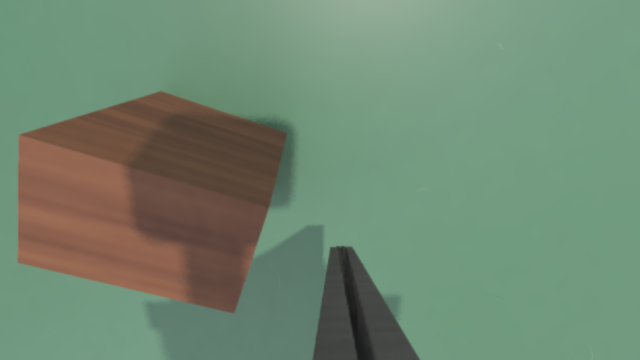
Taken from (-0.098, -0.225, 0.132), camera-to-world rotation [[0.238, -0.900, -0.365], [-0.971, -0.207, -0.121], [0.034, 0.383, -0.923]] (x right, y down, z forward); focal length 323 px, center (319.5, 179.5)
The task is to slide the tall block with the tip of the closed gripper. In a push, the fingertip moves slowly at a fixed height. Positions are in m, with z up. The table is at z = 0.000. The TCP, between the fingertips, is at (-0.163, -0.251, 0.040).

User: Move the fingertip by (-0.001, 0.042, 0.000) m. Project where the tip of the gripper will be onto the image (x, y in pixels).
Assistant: (218, 242)

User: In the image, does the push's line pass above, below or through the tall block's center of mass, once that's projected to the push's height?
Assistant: Below it

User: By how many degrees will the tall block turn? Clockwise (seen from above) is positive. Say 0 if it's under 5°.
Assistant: 16
